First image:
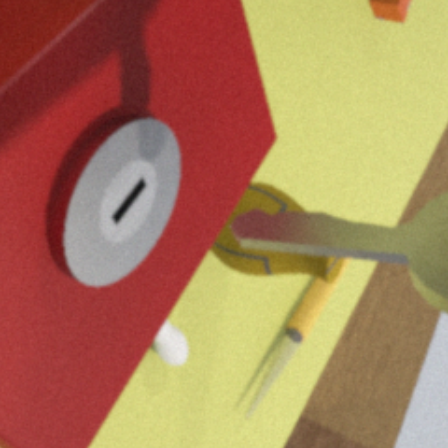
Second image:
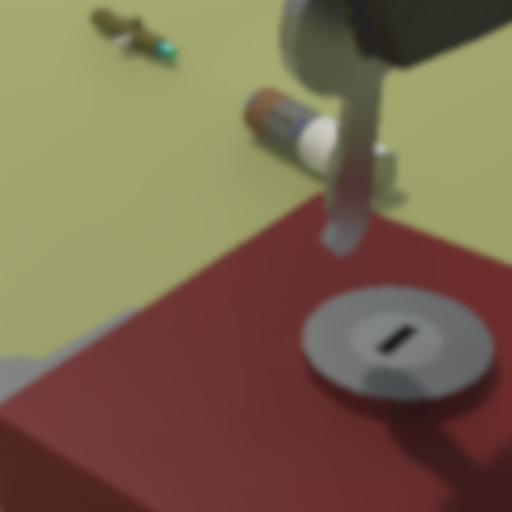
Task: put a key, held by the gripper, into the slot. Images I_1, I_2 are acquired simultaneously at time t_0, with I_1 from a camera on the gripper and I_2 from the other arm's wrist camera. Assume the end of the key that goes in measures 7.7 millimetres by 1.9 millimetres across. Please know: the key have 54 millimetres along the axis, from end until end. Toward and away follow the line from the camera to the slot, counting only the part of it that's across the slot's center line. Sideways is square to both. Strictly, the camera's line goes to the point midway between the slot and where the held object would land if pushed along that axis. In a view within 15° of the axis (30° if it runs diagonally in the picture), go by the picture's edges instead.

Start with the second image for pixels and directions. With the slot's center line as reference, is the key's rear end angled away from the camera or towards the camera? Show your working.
If it were straight, the key would be seen about 57° from end-on
It's seen about 45° from end-on
Its rear end leans 57 - 45 = 12° towards the camera, so its leading end points away from the camera
=> Towards
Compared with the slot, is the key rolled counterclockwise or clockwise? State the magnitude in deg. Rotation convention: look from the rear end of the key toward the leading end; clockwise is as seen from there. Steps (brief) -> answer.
Across its leading end, its midline runs from (335, 252) to (348, 245)
Matched to the slot, that would run from (337, 253) to (346, 244)
So it's rolled about 14° clockwise
=> 14 degrees clockwise
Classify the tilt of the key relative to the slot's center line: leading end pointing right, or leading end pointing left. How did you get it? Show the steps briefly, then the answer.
Leading end at (342, 248)
30 mm back along its center line: (356, 83)
If it were straight, that would be at (347, 58)
The difference has a component of 10.2 px right
At about 7.72 px/mm, that's 10.2 / 7.72 = 1.3 mm
Its rear end leans asin(1.3 / 30) = 2° that way, so its leading end points left
=> Left
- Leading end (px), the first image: (235, 224)
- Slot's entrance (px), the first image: (129, 200)
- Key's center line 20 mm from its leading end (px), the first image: (346, 234)
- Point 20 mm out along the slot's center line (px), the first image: (231, 236)
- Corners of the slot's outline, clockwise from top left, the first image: (142, 176), (146, 185), (116, 225), (111, 216)
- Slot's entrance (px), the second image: (396, 339)
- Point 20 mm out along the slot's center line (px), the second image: (403, 224)
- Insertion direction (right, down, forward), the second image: [0.04, 0.87, 0.48]
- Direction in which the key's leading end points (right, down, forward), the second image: [0.03, 0.75, 0.66]
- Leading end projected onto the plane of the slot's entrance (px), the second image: (339, 339)
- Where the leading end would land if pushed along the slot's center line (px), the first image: (159, 198)
